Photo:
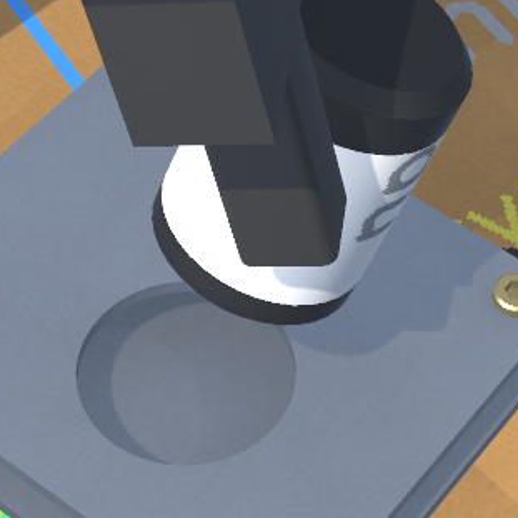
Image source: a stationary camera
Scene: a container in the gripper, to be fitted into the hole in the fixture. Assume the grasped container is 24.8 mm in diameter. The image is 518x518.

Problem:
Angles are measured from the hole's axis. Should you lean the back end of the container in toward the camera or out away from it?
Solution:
toward
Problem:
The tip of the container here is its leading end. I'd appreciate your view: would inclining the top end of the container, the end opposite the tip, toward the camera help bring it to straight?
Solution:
Yes
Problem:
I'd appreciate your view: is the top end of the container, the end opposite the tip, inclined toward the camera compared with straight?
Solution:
No
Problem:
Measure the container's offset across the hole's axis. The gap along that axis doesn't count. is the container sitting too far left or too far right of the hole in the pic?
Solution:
too far right
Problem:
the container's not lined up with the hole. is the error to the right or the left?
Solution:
to the right
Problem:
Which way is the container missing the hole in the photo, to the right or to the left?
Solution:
It's missing it to the right.
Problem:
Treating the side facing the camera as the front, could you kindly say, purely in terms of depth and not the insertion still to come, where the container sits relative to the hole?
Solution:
In front of it
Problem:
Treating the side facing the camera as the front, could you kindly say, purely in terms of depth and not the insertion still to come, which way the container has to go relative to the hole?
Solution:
Toward the back
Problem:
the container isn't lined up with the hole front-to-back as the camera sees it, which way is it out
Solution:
forward, toward the camera
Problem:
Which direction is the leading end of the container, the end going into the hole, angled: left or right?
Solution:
left
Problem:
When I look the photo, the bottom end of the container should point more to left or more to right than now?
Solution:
right
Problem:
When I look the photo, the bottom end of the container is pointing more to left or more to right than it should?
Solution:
left
